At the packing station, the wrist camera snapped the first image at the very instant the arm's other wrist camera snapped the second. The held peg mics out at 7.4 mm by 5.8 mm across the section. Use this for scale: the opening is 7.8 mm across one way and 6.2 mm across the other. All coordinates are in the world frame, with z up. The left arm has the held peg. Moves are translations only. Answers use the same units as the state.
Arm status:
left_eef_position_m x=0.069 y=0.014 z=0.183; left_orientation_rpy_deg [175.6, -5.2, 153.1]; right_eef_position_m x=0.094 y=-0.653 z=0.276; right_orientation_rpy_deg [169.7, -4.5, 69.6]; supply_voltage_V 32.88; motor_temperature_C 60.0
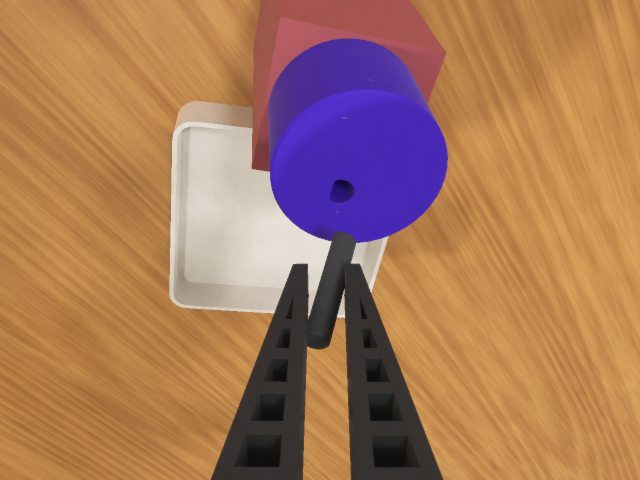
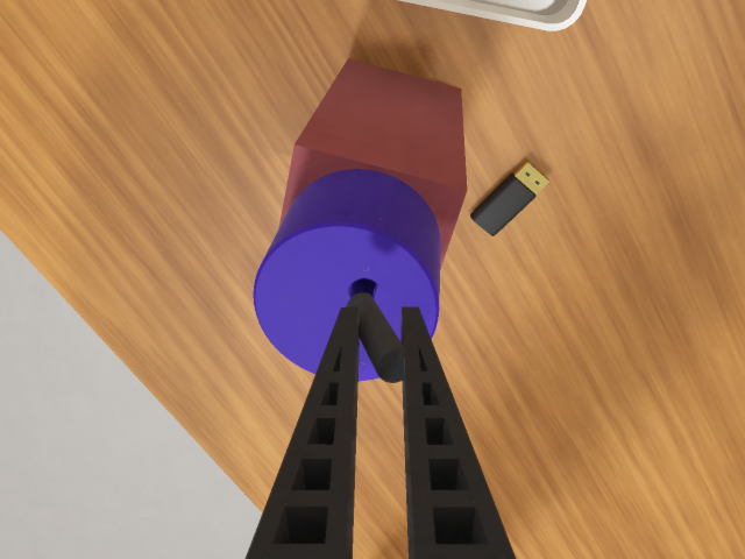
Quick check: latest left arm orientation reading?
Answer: [175.6, -5.2, 153.1]

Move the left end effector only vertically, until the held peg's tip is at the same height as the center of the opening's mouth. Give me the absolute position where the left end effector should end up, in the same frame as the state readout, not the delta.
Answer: x=0.069 y=0.014 z=0.168
